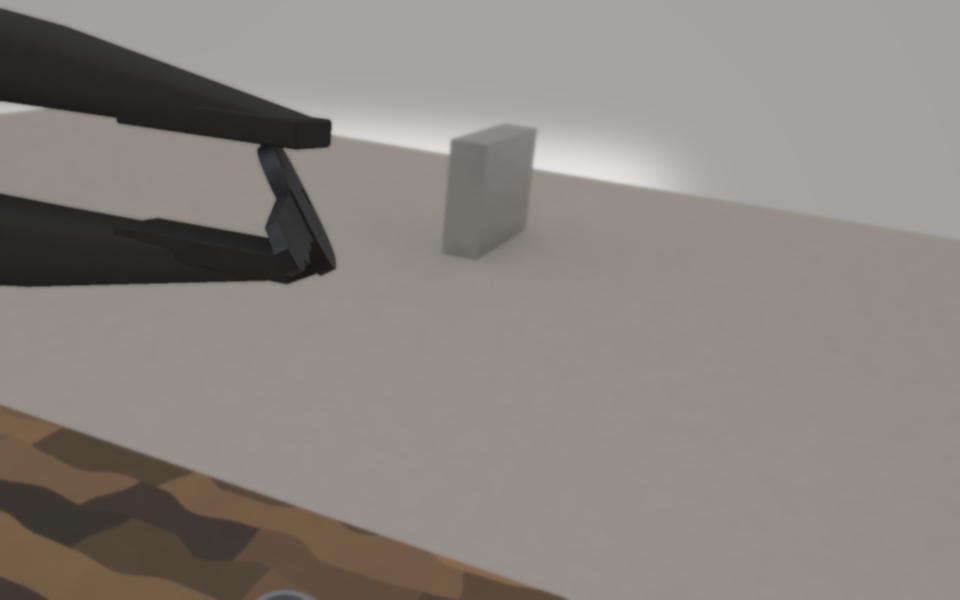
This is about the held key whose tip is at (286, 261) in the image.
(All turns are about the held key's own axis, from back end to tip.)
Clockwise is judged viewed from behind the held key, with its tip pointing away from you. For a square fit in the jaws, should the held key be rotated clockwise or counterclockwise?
Counterclockwise
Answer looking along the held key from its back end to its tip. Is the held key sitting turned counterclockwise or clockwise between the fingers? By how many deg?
30 deg clockwise
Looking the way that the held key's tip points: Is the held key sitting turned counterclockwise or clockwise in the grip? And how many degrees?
30 deg clockwise
